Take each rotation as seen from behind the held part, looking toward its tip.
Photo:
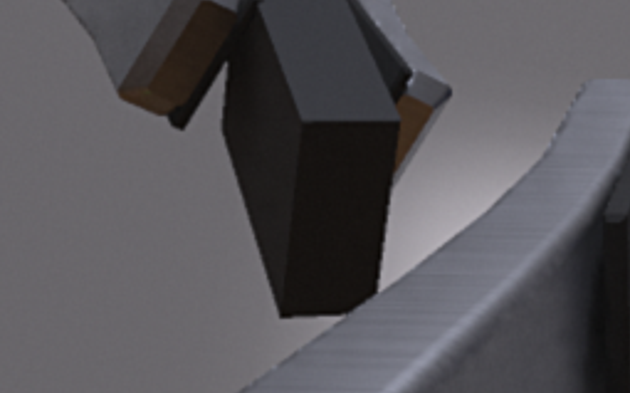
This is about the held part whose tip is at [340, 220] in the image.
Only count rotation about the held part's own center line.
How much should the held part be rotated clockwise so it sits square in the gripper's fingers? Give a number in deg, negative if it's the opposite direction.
-27
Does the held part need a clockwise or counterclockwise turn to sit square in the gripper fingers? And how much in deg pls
counterclockwise, 27 degrees
